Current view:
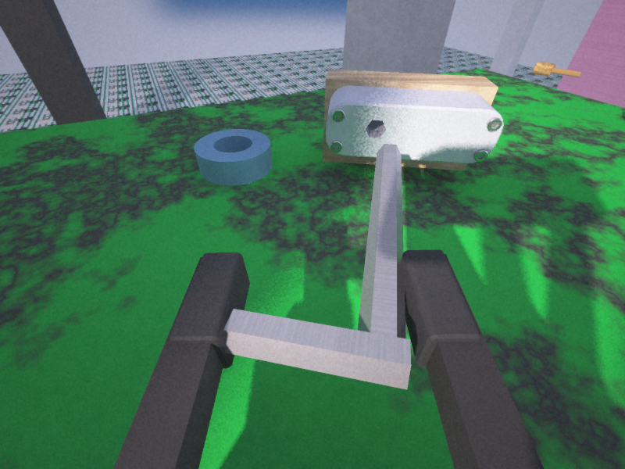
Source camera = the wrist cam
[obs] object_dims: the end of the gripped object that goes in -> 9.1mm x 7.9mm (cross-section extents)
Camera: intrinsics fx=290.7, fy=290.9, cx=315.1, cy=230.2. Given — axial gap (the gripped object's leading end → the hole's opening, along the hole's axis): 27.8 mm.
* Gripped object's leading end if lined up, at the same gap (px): x=379, y=157
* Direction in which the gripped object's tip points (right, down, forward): [0.20, -0.65, 0.73]

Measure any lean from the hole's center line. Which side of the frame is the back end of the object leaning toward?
Left

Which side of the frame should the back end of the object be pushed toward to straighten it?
Right
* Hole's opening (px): x=375, y=129
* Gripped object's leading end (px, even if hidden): x=388, y=153
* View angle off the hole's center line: 23°

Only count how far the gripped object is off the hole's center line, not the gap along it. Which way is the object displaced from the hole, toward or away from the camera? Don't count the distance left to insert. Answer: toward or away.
toward
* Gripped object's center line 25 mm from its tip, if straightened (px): x=396, y=189
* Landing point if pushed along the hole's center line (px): x=383, y=125

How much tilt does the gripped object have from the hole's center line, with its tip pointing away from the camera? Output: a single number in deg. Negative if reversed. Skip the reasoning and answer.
2

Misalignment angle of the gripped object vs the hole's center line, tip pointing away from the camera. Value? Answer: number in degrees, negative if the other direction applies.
2

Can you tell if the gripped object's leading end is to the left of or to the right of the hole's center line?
Right

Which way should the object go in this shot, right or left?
It should go left.
